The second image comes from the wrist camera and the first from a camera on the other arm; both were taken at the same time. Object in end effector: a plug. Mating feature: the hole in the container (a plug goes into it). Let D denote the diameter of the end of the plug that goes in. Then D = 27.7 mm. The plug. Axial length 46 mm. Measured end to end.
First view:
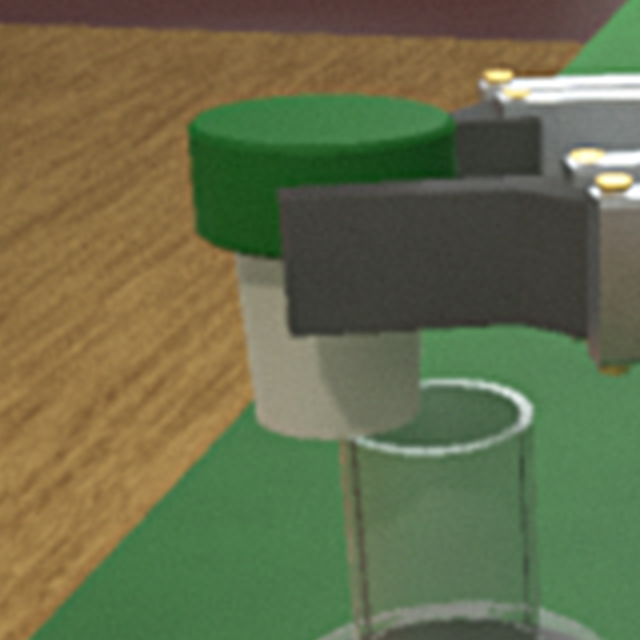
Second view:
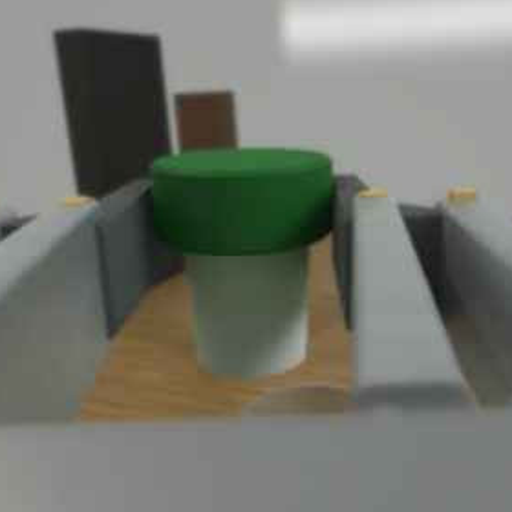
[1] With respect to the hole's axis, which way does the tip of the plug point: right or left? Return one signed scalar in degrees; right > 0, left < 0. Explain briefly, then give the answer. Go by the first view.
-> Tip at (338, 410)
30 mm back along its center line: (328, 222)
If it were straight, that would be at (323, 225)
The difference has a component of 4.6 px right
At about 6.82 px/mm, that's 4.6 / 6.82 = 0.7 mm
Its top leans asin(0.7 / 30) = 1° that way, so its tip points left
Answer: -1
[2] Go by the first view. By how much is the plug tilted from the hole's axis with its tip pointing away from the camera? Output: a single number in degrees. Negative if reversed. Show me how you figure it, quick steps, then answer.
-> If it were straight, the plug would be seen about 68° from end-on
It's seen about 70° from end-on
Its top leans 70 - 68 = 2° away from the camera, so its tip points towards the camera
Answer: -2
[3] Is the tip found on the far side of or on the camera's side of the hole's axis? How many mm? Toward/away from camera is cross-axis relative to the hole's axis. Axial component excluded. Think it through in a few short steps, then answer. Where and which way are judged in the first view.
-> The first view: tip at (338, 410), hole at (435, 415)
The second view: tip at (252, 353), hole at (310, 415)
Let g be the gap along the axis, d the offset away from the first view's camera, and s the offset to the right in the first view
s ≈ -15.2 mm
In the first view it looks 1.5 mm out along the axis: 0.93 g + 0.38 d + 0.01 s = 1.5
In the second view it looks -12.7 mm across the axis (right is positive): 0.99 d - 0.13 s = -12.7
Solving: g = 7.8 mm, d = -14.8 mm
Answer: Camera's side, 14.8 mm
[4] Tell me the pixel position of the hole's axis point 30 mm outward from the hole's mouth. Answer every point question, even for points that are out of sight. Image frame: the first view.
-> (425, 241)
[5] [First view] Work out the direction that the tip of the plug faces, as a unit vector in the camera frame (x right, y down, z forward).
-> [-0.02, 0.93, 0.36]
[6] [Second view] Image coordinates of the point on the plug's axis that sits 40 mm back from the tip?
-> (244, 184)
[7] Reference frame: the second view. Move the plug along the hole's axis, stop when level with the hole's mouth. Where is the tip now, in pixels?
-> (255, 384)
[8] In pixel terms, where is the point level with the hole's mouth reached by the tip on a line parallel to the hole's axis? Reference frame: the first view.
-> (342, 457)
